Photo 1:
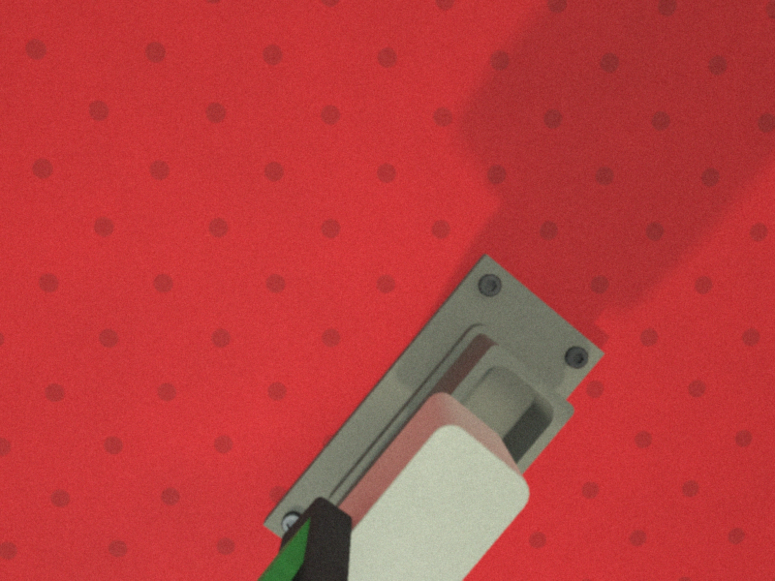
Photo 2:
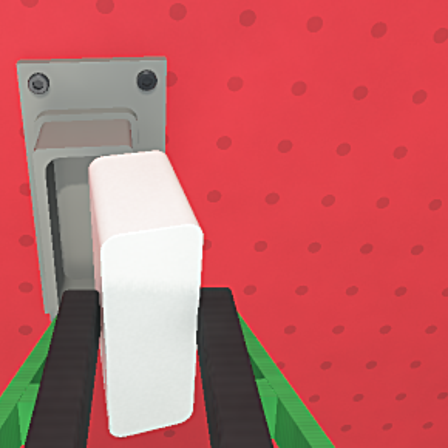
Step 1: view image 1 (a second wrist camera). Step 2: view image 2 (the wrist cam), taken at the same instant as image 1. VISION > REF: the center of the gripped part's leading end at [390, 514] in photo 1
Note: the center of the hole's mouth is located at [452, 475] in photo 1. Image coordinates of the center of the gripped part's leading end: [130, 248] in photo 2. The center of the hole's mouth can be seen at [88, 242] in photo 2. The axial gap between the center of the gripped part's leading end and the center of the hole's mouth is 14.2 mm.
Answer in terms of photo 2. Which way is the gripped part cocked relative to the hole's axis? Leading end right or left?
left
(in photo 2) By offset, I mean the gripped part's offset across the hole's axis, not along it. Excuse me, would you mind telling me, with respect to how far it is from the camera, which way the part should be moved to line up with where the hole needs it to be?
Farther from the camera
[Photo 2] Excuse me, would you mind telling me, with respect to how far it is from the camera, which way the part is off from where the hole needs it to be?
Too near the camera
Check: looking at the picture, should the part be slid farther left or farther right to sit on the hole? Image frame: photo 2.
Farther left
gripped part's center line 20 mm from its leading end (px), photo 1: [385, 568]
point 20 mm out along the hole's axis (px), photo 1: [471, 523]
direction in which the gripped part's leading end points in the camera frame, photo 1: [0.04, -0.01, 1.00]
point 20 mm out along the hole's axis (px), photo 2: [84, 304]
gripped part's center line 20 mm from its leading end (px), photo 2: [148, 323]
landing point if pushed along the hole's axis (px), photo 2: [128, 209]
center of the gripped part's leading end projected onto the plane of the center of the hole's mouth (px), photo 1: [387, 480]
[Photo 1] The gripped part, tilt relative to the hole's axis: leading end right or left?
right
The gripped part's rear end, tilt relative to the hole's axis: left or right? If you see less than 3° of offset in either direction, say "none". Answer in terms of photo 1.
left
